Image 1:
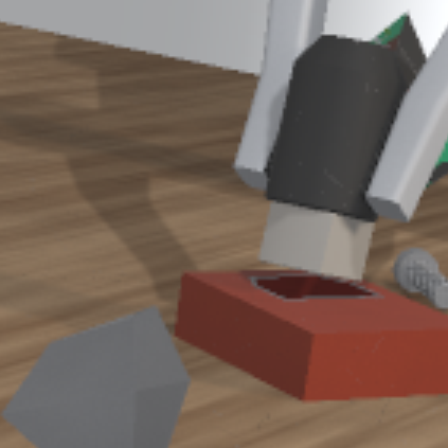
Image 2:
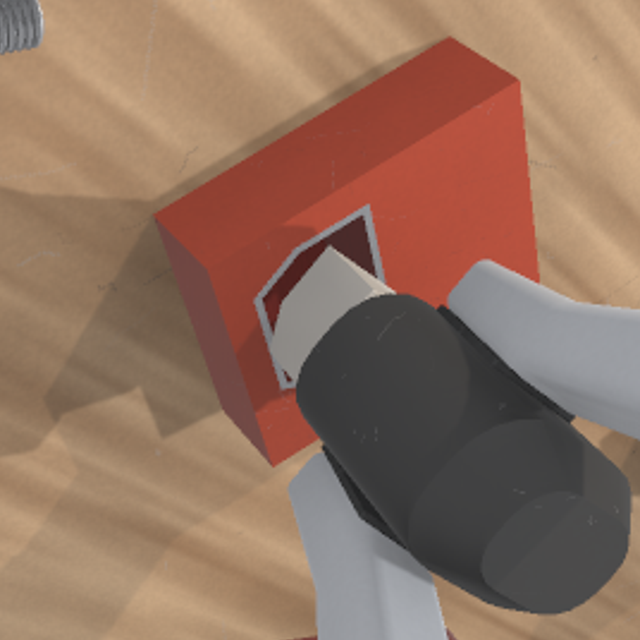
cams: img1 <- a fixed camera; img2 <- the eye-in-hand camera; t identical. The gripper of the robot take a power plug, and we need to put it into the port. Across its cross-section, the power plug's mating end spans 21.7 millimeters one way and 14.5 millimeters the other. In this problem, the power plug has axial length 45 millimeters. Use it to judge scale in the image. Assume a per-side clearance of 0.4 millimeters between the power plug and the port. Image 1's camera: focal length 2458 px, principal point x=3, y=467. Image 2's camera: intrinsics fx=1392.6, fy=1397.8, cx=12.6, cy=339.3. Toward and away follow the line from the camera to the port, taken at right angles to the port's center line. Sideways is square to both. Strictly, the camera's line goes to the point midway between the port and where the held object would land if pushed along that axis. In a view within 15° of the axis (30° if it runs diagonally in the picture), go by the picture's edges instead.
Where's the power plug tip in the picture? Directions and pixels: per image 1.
x=306, y=270
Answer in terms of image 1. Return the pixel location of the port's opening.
x=309, y=287
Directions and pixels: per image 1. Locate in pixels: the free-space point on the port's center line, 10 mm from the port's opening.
x=316, y=237
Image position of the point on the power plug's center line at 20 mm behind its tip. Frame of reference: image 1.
x=329, y=169
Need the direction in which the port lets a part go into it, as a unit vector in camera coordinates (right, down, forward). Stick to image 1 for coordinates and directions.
[-0.11, 0.95, 0.30]
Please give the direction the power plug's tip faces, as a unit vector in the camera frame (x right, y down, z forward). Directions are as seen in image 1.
[-0.21, 0.97, 0.12]
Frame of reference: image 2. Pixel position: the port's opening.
x=326, y=310
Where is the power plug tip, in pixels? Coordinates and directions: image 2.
x=348, y=331
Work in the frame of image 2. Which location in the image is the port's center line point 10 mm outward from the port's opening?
x=374, y=355
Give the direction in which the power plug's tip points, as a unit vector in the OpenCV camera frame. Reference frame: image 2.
[-0.24, -0.48, 0.84]
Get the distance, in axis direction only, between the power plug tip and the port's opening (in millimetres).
3.5 mm
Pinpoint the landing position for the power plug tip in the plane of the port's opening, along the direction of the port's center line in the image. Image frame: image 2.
x=332, y=316
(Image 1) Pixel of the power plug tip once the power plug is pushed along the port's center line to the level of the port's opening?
x=304, y=287
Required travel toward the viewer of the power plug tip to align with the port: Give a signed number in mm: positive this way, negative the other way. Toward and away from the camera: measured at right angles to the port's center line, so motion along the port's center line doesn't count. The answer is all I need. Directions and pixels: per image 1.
-1.4
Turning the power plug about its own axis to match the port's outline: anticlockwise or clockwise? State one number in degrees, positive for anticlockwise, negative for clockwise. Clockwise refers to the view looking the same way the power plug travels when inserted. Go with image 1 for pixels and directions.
-29
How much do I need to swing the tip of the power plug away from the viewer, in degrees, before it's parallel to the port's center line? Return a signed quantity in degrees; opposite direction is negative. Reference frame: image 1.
11
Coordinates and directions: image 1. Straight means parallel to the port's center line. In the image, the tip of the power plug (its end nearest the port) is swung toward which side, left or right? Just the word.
left
